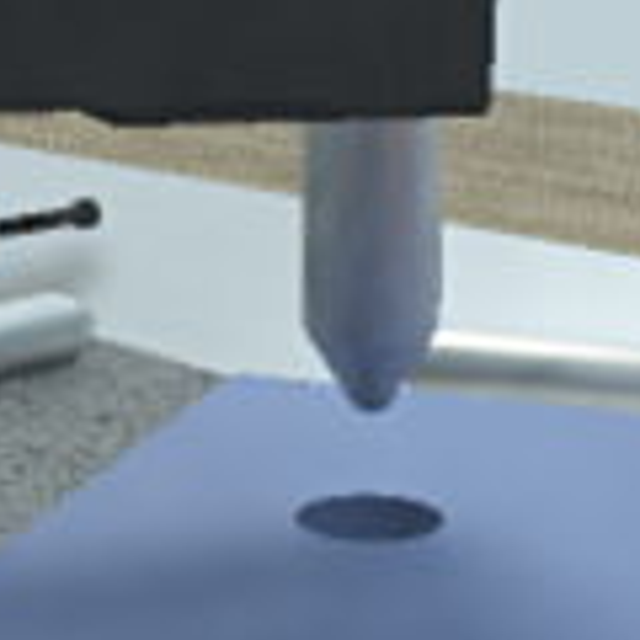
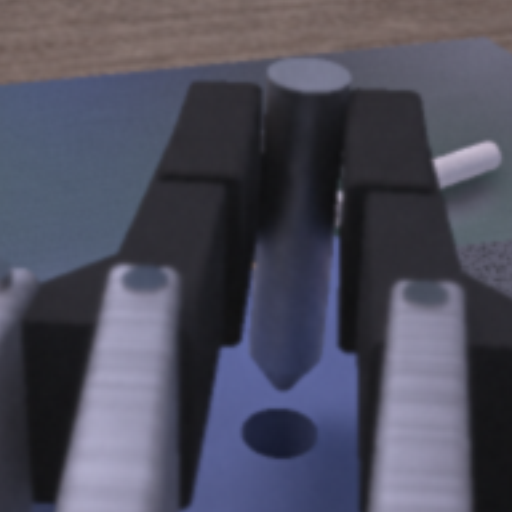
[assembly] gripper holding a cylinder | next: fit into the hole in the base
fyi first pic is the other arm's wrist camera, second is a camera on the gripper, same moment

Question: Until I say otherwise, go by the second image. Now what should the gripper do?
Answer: It's lined up and straight, so push it straight in.
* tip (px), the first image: [371, 406]
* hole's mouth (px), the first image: [369, 517]
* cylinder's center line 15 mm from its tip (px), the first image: [372, 233]
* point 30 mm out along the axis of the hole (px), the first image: [378, 169]
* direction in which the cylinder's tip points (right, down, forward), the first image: [0.00, 0.99, 0.17]
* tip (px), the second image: [282, 385]
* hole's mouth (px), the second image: [279, 432]
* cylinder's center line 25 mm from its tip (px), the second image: [293, 253]
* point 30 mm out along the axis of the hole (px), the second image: [289, 276]
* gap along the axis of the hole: 10 mm
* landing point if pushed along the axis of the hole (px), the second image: [279, 433]
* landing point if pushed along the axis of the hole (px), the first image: [368, 517]
